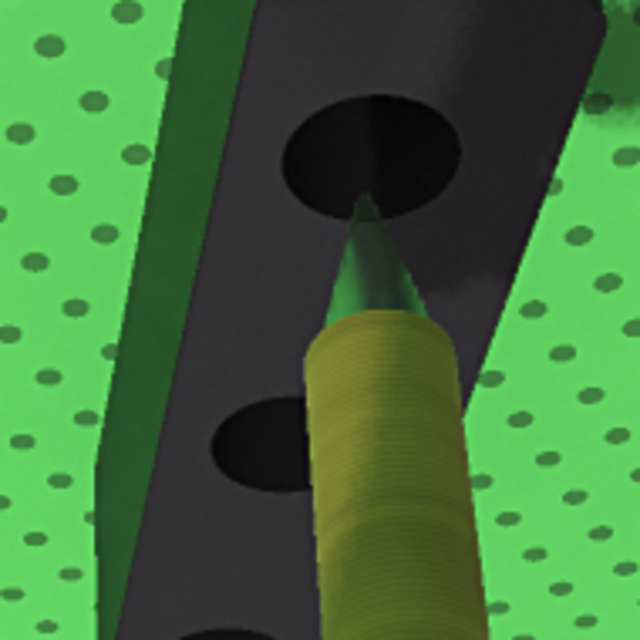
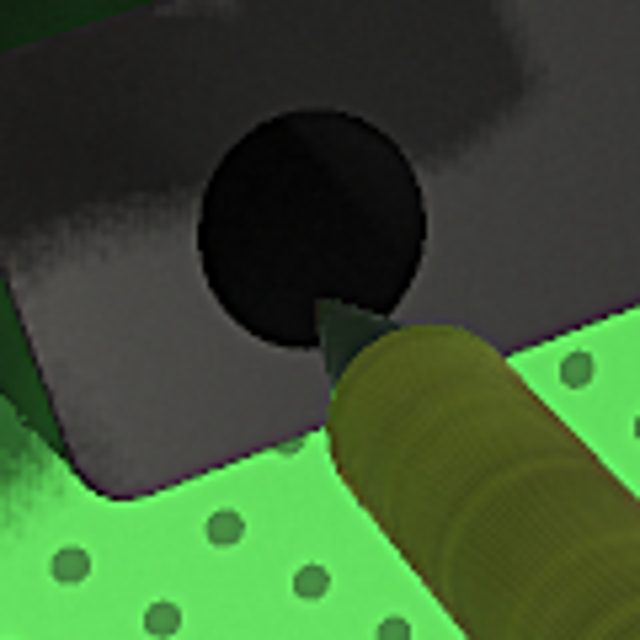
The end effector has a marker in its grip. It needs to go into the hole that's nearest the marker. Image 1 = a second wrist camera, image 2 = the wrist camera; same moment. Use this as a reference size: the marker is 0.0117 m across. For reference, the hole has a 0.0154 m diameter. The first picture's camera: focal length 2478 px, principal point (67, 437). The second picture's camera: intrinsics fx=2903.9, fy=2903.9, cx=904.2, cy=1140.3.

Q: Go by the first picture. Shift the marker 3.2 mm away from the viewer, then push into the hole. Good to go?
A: Not yet. Tilt the marker's rear end 4 deg away from the viewer, pivoting on its leading end. Then make that move, and push it straight in.
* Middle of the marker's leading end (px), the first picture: (364, 198)
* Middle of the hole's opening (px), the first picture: (370, 159)
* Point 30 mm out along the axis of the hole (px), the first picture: (401, 432)
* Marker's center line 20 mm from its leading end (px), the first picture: (380, 370)
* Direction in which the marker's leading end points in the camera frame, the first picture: [0.02, -0.73, 0.68]
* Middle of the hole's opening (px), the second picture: (314, 232)
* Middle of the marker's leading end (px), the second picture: (323, 307)
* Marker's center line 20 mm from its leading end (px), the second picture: (428, 427)
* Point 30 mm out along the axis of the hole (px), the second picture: (504, 378)
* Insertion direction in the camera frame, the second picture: [-0.50, -0.50, 0.70]
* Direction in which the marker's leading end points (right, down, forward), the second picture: [-0.45, -0.55, 0.71]
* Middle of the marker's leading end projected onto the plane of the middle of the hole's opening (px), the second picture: (281, 272)
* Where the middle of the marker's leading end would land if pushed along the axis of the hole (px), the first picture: (357, 134)
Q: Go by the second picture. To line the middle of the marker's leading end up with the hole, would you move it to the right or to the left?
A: Right
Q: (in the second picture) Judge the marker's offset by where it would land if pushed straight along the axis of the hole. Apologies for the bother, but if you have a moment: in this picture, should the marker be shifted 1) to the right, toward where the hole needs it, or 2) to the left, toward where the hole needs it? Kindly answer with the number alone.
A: 1
